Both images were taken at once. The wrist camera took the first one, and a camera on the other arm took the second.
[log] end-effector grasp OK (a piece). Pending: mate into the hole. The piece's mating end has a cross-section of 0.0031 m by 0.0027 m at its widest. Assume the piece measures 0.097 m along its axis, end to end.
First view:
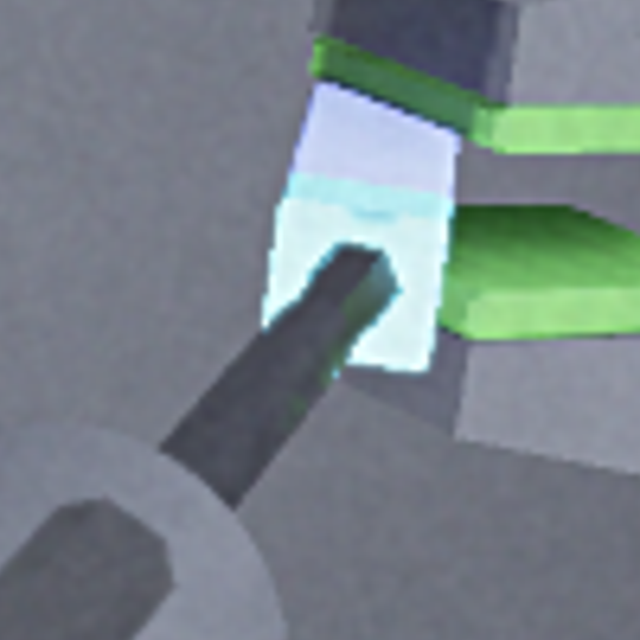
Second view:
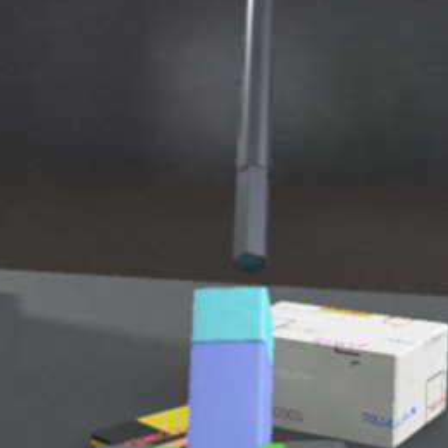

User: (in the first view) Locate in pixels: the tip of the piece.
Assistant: [360, 277]
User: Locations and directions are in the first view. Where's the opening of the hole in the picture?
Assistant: [354, 284]
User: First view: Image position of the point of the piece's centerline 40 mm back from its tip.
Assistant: [112, 581]
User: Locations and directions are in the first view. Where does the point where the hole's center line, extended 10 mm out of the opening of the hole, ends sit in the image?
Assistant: [342, 348]
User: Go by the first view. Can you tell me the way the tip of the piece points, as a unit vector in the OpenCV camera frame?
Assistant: [0.24, -0.21, 0.95]
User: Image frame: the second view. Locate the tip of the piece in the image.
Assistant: [250, 264]
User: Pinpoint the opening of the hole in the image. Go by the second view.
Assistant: [235, 305]
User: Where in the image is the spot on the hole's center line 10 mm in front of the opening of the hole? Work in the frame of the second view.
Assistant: [238, 204]
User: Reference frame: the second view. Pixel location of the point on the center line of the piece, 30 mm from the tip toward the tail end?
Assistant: [259, 23]
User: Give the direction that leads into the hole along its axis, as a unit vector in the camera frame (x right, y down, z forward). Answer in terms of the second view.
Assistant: [0.00, 0.90, -0.44]
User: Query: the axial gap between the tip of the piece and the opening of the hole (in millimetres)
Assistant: 4 mm
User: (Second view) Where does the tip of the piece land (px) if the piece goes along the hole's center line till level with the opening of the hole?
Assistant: [248, 304]
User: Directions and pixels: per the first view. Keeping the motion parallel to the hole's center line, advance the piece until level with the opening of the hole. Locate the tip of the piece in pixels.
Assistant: [364, 255]
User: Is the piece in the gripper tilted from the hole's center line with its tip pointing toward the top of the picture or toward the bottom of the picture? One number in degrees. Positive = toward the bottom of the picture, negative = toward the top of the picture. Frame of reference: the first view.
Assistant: 0
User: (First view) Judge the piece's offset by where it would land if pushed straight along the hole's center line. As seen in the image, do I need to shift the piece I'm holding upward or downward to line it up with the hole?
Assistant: downward
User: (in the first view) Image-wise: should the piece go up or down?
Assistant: Down
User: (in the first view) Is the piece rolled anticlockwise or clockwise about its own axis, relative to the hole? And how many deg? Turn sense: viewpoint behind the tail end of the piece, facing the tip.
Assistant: clockwise, 3°
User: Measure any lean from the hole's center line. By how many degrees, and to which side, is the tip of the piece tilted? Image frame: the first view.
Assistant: 8° to the right
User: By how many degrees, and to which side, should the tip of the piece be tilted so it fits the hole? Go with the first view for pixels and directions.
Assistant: 8° to the left
